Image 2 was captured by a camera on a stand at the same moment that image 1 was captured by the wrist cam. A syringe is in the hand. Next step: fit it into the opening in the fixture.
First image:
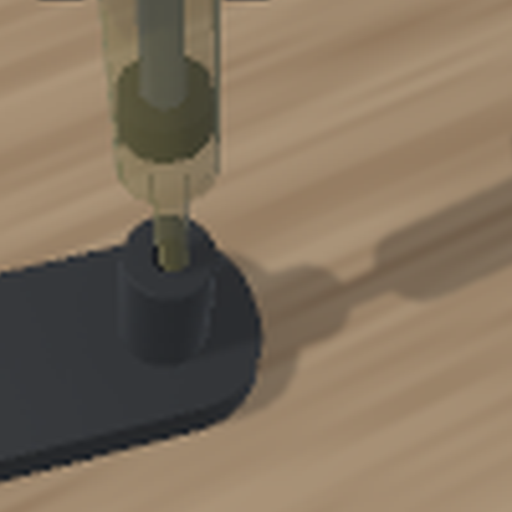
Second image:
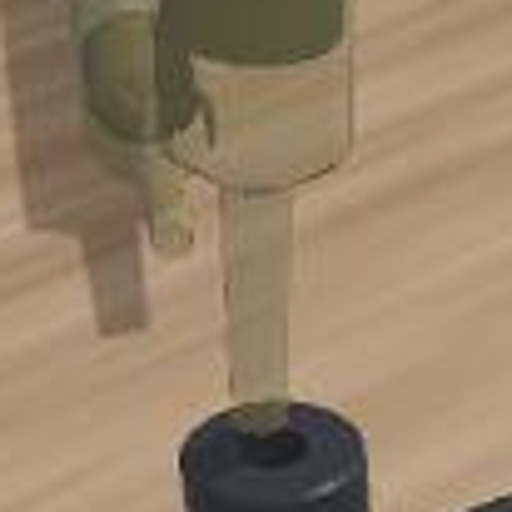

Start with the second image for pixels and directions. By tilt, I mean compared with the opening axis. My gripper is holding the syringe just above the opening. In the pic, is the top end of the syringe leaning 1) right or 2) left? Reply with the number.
1

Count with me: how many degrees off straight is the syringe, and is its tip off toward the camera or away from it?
3 degrees, away from the camera.

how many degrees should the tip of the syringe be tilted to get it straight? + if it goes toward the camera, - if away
+3°

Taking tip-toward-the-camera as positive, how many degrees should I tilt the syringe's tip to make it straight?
3 degrees

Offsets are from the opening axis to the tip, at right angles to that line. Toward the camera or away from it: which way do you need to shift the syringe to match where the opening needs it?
Toward

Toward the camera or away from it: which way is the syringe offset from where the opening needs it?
Away

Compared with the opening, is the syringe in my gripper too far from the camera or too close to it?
It's too far from the camera.

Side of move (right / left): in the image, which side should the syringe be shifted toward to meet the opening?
Right

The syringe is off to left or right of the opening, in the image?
Left
